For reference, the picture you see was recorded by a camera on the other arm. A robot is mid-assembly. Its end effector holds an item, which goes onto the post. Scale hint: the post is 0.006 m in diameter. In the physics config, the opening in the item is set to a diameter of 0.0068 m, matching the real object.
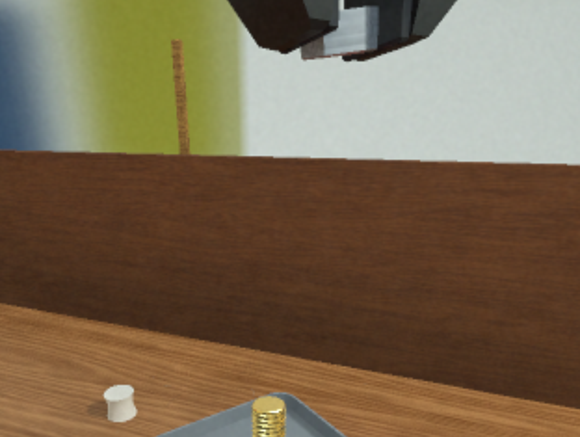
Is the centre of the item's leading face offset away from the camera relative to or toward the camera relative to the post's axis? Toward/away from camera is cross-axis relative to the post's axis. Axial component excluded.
away
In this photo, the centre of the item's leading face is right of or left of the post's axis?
right
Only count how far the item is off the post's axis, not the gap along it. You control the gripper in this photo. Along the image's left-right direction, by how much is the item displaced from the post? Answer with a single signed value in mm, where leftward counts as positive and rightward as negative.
-9.8 mm
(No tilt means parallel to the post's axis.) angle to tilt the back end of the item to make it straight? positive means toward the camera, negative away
-13°
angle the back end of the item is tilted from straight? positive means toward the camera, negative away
+13°
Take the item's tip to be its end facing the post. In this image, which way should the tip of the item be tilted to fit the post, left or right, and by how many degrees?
Left, 6 degrees
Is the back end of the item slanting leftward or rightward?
It slants leftward.
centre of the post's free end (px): [268, 403]
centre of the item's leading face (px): [339, 55]
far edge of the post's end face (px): [270, 395]
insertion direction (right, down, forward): [0.00, 0.95, 0.31]
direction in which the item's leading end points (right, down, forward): [0.12, 0.85, 0.51]
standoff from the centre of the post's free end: 54.2 mm
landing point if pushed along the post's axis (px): [324, 393]
